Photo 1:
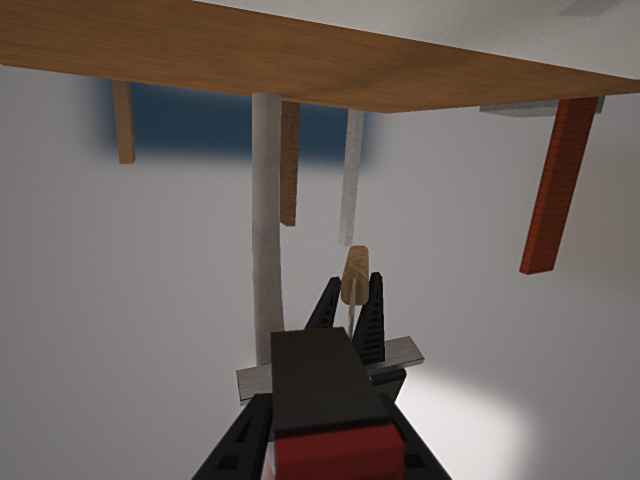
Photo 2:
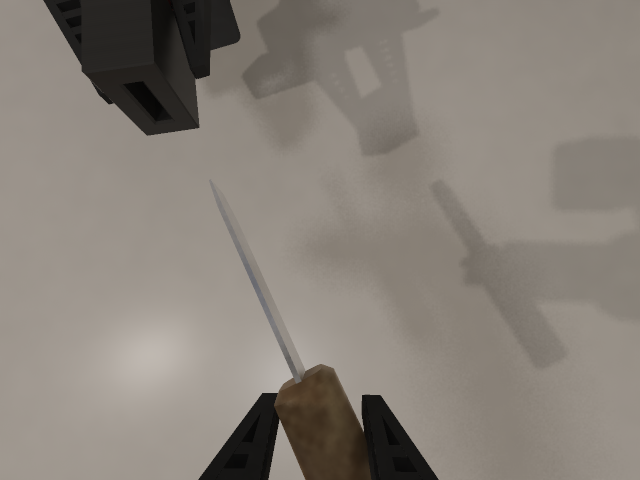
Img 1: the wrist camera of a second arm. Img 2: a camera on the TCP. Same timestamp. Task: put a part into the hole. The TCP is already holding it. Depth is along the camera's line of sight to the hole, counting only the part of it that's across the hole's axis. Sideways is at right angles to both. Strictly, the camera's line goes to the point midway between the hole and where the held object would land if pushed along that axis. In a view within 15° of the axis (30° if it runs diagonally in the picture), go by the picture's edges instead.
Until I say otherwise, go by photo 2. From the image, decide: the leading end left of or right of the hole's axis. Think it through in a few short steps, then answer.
Leading end at [216, 187], hole at [149, 105]
Gap along the axis ≈ 29.2 mm
Pushed straight in, it lands at [206, 83]
Its miss has a component of 58.5 px right
Scale that way ≈ 4.03 px/mm
Offset = 58.5 / 4.03 = 14.5 mm
Answer: Right
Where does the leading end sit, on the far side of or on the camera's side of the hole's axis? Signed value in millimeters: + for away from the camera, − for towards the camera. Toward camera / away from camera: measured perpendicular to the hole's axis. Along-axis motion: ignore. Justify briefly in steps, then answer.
Photo 2: leading end at [216, 187], hole at [149, 105]
Photo 1: leading end at [348, 339], hole at [307, 385]
Let g be the gap along the axis, d the offset away from photo 2's camera, and s the offset to the right in photo 2
s ≈ 14.5 mm
In photo 2 it looks 17.2 mm out along the axis: 0.82 g + 0.57 d - 0.05 s = 17.2
In photo 1 it looks 10.4 mm out along the axis: 0.58 g + 0.8 d + 0.16 s = 10.4
Solving: g = 29.9 mm, d = -11.6 mm
Answer: -11.6
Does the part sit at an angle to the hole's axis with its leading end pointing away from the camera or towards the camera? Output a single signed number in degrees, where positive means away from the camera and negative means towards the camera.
7
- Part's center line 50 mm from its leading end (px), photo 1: [354, 290]
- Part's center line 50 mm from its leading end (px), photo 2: [304, 383]
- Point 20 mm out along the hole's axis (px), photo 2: [153, 171]
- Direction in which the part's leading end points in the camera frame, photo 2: [-0.44, -0.87, 0.21]
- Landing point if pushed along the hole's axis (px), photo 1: [377, 396]
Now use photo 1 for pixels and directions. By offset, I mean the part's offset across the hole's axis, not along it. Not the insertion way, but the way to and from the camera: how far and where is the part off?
10.3 mm too far from the camera
